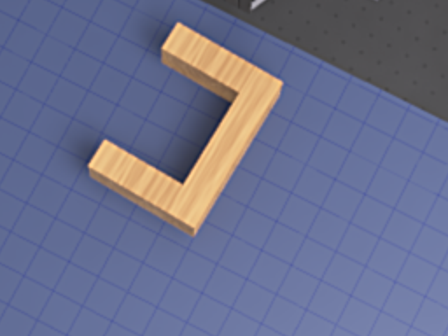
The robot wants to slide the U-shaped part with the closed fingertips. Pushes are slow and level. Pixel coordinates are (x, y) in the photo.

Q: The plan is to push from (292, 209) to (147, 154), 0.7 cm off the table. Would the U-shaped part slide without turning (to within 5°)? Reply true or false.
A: false
